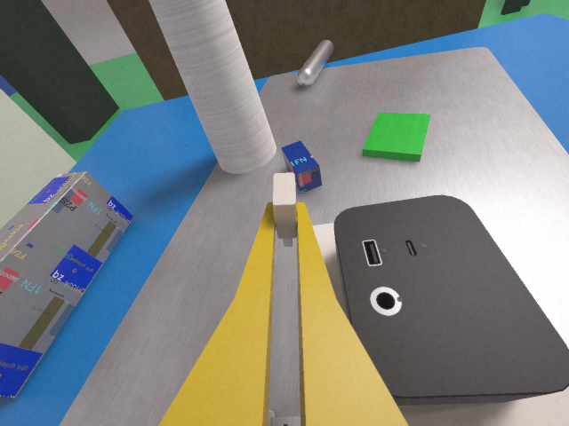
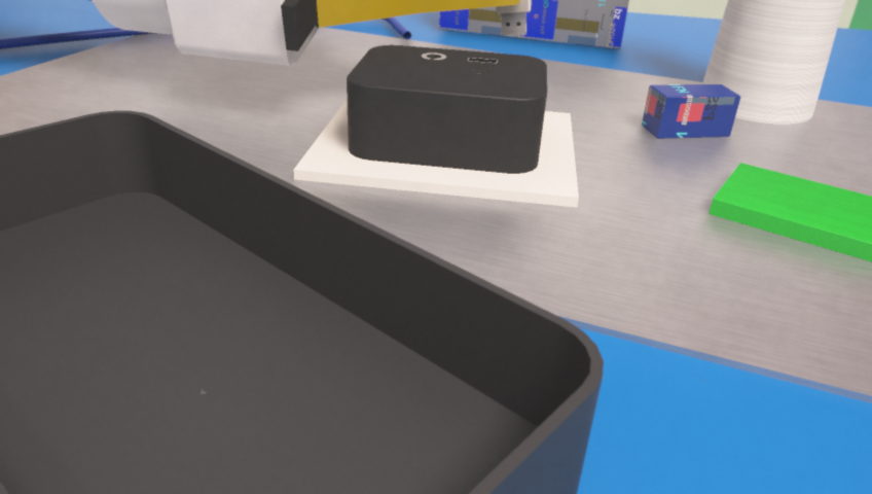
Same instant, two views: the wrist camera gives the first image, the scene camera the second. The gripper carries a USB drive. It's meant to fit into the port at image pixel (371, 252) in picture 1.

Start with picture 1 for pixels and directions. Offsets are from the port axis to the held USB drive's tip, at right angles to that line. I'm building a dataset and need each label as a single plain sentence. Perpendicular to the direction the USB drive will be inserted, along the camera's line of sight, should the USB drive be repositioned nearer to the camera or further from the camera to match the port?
It should be repositioned nearer to the camera.
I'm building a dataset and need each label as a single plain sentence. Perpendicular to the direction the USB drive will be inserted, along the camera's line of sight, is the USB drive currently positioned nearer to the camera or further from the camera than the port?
It is positioned further from the camera.
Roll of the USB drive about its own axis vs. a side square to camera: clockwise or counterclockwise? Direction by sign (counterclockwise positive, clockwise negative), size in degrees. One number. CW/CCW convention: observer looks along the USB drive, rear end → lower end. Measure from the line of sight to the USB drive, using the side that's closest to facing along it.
-3.1
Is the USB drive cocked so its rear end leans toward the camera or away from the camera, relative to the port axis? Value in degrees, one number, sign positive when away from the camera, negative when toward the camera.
-6.6
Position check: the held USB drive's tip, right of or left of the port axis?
Left
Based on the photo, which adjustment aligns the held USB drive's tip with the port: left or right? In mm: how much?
Right, 38 mm
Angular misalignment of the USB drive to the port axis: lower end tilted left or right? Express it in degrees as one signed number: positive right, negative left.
-9.0
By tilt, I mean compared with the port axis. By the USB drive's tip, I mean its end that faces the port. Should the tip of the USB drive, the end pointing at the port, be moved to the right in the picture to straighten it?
Yes
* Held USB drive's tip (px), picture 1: (288, 236)
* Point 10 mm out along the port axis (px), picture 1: (373, 240)
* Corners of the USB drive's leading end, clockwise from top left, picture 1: (283, 226), (292, 225), (292, 246), (283, 247)
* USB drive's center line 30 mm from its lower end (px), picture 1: (285, 199)
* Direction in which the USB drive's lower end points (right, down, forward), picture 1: [0.05, 0.57, 0.82]
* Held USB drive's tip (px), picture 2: (513, 33)
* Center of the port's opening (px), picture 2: (482, 60)
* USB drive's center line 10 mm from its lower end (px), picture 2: (513, 13)
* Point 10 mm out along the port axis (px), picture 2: (484, 38)
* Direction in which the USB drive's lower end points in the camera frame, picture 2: [0.09, 0.78, 0.63]
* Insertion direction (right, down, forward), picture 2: [-0.04, 0.86, 0.51]
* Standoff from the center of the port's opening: 4 mm
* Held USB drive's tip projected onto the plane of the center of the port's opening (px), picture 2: (513, 41)
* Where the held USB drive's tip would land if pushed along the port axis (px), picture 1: (289, 240)
